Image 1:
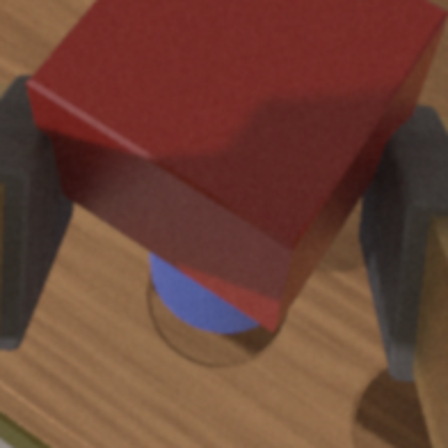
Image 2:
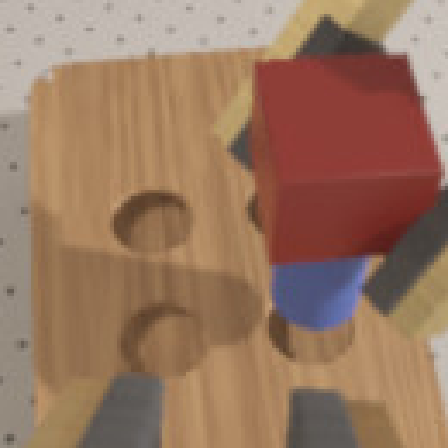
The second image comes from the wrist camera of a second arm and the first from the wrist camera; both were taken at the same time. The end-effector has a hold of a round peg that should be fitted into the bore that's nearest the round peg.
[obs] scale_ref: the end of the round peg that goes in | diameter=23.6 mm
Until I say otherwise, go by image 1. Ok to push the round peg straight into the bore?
Yes. It's lined up and straight, so push it straight in.

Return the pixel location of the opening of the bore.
(221, 293)

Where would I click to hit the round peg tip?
(224, 259)

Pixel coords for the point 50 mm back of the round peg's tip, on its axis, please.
(236, 125)

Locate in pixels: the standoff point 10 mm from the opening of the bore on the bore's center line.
(222, 274)

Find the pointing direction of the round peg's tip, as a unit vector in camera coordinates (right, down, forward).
[-0.04, 0.48, 0.87]

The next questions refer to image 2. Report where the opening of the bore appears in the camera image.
(308, 324)

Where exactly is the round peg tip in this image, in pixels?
(315, 291)

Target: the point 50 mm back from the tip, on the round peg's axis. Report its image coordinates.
(335, 174)

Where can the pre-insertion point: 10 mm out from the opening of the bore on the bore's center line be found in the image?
(312, 306)

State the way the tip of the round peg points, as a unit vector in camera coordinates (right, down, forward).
[-0.03, 0.48, 0.88]

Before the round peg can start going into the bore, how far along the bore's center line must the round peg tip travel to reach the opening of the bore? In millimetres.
17 mm

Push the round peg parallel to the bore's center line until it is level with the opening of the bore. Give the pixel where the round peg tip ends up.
(309, 324)

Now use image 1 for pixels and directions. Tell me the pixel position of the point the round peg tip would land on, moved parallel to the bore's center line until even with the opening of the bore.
(221, 293)
